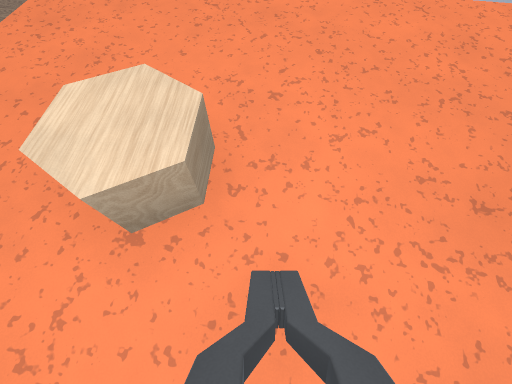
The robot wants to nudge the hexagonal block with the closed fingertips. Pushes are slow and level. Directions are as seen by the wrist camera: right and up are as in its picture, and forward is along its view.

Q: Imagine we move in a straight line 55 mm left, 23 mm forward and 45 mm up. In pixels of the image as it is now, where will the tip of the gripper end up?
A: [178, 188]

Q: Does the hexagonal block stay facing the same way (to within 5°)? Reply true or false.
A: true

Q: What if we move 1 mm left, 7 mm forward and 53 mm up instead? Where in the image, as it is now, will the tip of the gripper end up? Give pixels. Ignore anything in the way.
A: [270, 173]

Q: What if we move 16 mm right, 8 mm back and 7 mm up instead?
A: [310, 271]

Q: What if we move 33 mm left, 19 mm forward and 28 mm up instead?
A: [213, 218]

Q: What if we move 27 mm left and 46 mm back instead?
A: [195, 338]

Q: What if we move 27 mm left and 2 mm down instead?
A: [219, 282]

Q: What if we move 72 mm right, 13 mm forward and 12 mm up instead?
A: [404, 247]
